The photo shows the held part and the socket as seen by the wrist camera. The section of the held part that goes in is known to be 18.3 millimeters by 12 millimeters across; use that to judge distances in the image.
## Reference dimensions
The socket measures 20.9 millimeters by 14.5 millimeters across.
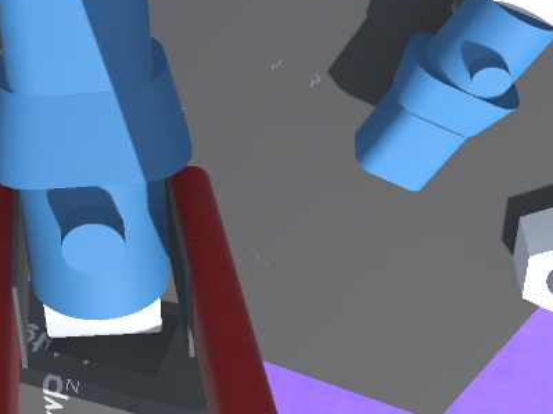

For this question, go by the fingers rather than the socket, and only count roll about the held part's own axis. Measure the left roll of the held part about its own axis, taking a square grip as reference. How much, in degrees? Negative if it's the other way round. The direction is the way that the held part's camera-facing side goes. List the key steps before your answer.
Across its tip, its midline runs from (52, 312) to (156, 307)
Square in the fingers, that would run from (52, 313) to (156, 305)
So it's rolled about 2° left
So: 2
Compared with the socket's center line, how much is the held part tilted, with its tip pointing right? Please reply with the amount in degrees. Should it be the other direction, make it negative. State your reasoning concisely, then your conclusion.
Tip at (103, 309)
50 mm back along its center line: (77, 43)
If it were straight, that would be at (69, 40)
The difference has a component of 7.4 px right
At about 6.86 px/mm, that's 7.4 / 6.86 = 1.1 mm
Its tail end leans asin(1.1 / 50) = 1° that way, so its tip points left
So: -1
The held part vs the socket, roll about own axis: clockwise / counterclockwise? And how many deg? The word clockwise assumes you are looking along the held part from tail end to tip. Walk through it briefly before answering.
Across its tip, its midline runs from (52, 312) to (156, 307)
Matched to the socket, that would run from (56, 298) to (153, 322)
So it's rolled about 23° counterclockwise
So: 23° counterclockwise
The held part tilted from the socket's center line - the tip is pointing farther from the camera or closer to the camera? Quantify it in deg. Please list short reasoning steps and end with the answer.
If it were straight, the held part would be seen about 49° from end-on
It's seen about 48° from end-on
Its tail end leans 49 - 48 = 1° closer to the camera, so its tip points farther from the camera
So: 1° farther
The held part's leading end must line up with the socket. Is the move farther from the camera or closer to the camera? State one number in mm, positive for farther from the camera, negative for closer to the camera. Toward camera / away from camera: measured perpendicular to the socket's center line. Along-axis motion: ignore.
2.5
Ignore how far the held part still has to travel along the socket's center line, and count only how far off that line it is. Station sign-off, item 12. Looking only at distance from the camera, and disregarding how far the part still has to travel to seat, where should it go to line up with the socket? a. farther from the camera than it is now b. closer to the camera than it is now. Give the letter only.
a
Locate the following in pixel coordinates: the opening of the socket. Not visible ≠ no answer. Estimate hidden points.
(110, 332)
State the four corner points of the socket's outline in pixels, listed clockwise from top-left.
(71, 292), (181, 316), (154, 377), (38, 348)
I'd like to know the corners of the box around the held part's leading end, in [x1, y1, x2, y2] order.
[51, 283, 159, 337]
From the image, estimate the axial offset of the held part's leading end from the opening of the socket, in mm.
7.1
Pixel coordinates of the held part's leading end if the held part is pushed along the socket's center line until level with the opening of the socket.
(108, 342)
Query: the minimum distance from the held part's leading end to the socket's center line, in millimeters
2.6
